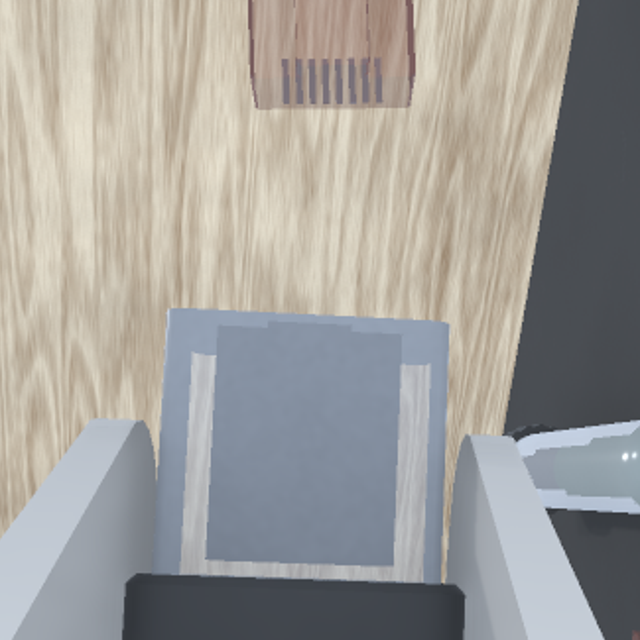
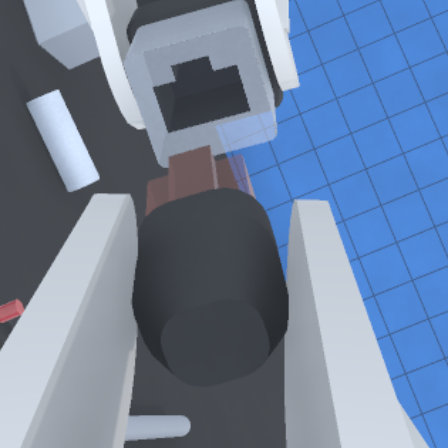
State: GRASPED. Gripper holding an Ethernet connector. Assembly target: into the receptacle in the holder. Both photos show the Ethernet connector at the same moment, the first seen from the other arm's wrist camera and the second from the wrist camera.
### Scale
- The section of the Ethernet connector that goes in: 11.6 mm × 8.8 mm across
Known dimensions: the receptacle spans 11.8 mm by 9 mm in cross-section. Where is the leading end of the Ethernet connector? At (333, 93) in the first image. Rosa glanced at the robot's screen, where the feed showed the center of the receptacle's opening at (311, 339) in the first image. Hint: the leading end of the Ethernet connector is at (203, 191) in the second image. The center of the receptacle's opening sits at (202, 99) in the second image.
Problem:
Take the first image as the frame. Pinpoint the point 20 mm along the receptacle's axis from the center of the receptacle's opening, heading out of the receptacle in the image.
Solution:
(324, 53)
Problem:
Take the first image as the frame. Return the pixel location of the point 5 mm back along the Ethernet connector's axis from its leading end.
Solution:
(331, 27)
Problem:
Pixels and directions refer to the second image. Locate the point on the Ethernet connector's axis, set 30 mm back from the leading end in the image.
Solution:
(213, 319)
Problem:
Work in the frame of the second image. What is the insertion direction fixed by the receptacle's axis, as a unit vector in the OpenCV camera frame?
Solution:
[-0.04, -0.43, 0.90]
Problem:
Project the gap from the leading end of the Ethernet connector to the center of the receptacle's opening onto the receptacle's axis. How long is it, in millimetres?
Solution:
19.2 mm
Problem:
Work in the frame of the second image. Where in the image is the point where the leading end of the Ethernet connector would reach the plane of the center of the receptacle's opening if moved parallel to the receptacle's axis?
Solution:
(208, 134)
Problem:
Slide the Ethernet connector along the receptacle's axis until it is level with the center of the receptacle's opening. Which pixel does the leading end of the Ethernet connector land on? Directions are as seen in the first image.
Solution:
(321, 353)
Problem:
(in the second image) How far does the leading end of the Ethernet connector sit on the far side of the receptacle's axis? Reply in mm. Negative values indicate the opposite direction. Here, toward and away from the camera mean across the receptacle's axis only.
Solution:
5.0
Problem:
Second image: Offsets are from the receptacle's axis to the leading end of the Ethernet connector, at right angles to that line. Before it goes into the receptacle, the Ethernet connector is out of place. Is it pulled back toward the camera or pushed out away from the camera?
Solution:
Pushed out
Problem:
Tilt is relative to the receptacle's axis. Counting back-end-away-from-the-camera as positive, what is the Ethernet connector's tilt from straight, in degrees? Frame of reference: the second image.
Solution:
-2 degrees
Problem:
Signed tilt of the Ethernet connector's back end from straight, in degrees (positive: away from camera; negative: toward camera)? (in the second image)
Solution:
-2°
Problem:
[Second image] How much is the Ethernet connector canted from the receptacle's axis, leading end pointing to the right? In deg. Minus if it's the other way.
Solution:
-4
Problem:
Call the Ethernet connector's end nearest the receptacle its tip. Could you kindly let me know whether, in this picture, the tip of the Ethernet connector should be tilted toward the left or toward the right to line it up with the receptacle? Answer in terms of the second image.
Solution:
The tip should be tilted toward the right.
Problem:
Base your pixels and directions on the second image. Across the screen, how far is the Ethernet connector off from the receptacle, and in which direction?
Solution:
1.4 mm to the right
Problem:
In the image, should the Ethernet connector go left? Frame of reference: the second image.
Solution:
Yes
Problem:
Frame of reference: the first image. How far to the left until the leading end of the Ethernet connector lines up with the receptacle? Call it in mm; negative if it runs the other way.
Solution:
0.7
